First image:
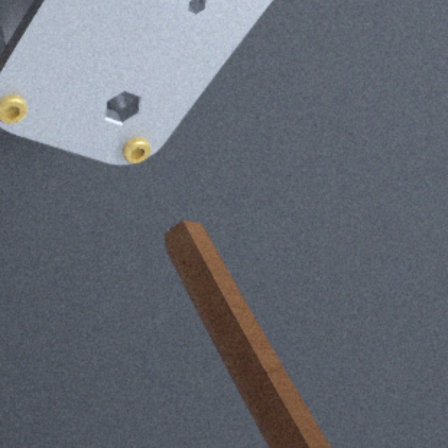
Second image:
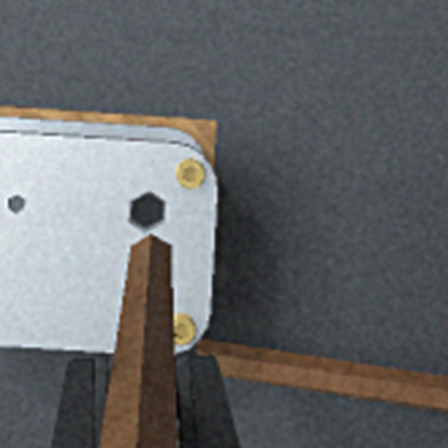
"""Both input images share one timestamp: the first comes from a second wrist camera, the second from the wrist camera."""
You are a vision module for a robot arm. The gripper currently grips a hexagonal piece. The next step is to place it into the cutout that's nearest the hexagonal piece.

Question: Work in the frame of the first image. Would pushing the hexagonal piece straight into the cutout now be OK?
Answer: No. Twist the hexagonal piece 5° clockwise, as seen from its rear end. Then slide it straight in.
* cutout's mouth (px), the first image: [123, 108]
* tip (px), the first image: [182, 234]
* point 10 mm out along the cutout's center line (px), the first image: [137, 139]
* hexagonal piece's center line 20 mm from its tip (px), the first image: [229, 322]
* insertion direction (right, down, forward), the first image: [-0.45, -0.66, 0.60]
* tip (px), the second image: [151, 256]
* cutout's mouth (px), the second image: [147, 212]
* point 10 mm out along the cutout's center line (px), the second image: [148, 223]
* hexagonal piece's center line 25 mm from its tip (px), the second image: [148, 302]
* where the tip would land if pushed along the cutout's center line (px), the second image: [147, 212]
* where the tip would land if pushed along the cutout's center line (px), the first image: [123, 108]
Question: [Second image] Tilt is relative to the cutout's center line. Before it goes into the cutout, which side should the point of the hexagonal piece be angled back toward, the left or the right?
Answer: It should be angled back toward the left.
